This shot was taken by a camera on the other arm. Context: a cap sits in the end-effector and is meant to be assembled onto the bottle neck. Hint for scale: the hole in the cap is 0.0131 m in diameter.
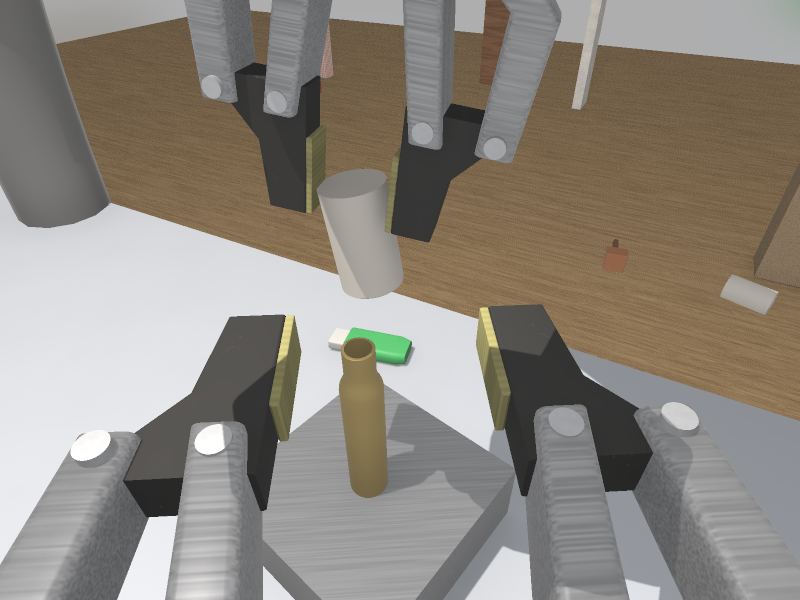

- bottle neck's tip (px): (358, 348)
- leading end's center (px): (373, 281)
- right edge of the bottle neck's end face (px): (375, 347)
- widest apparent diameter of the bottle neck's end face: 35 px
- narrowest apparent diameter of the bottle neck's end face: 24 px
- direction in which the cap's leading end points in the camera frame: [0.14, 0.80, 0.58]
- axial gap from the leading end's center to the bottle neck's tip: 32.1 mm
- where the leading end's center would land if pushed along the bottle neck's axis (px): (377, 363)
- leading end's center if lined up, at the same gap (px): (351, 266)
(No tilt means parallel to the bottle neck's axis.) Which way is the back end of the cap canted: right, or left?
It's canted left.
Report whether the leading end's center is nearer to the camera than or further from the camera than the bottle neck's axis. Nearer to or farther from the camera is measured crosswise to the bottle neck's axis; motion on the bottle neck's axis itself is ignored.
nearer
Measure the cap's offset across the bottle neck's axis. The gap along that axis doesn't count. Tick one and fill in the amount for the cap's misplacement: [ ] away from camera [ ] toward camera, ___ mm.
Toward camera, 7.8 mm
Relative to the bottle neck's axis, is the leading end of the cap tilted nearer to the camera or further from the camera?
nearer
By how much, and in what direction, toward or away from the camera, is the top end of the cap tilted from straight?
3° away from the camera
